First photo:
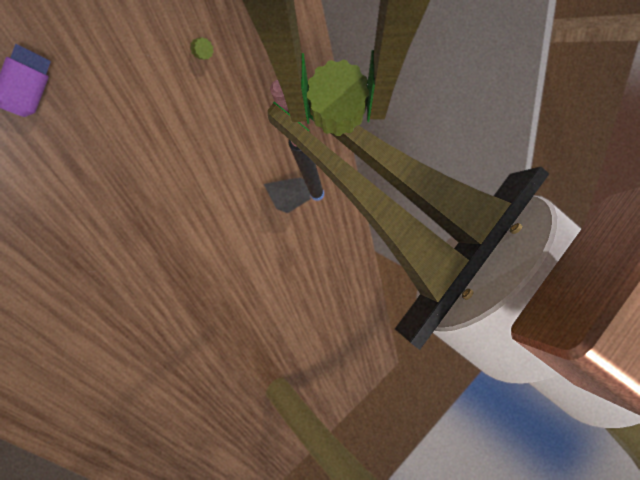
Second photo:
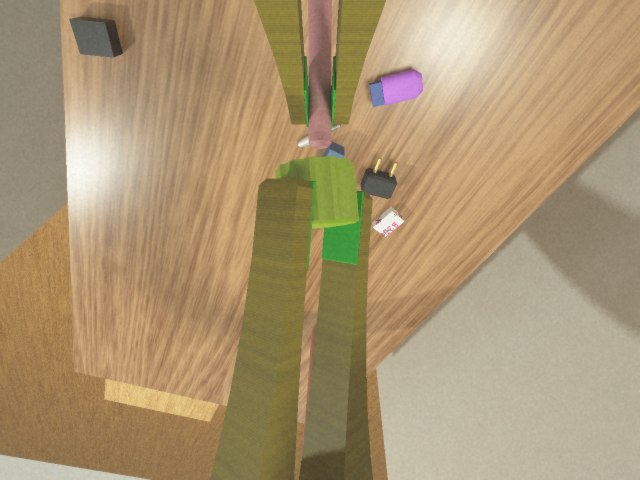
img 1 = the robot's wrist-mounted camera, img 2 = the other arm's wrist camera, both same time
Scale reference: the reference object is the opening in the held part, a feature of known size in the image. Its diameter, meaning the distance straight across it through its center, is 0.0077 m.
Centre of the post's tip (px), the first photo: [278, 86]
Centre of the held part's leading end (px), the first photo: [337, 108]
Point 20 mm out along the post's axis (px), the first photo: [266, 50]
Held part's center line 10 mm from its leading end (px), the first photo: [337, 95]
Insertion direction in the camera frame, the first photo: [0.09, 0.13, 0.99]
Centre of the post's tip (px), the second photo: [320, 147]
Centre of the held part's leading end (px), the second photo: [314, 168]
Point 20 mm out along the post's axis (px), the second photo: [320, 210]
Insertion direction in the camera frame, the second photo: [0.00, -1.00, -0.04]
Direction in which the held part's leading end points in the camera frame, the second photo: [-0.08, -1.00, 0.06]
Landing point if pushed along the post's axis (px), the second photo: [314, 120]
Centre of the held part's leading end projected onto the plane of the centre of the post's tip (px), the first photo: [339, 123]
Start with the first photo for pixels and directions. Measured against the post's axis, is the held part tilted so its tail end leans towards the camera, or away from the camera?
Towards
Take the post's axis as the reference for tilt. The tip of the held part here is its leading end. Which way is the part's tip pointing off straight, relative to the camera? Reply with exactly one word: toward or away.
away
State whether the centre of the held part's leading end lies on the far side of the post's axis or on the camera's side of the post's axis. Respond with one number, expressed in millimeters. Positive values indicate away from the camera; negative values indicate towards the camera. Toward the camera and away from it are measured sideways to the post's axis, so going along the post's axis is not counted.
-20.6
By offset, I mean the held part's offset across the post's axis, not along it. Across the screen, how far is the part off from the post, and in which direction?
18.9 mm to the right
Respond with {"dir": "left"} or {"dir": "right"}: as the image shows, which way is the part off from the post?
{"dir": "right"}
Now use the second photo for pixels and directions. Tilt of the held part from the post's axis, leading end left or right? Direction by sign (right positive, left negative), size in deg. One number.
-5
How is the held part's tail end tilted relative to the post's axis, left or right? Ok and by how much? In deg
Right, 5°
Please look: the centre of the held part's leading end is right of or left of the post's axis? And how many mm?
Left, 1.4 mm
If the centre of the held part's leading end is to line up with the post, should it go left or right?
Right
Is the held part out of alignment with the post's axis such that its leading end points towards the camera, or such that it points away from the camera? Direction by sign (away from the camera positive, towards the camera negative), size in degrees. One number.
6
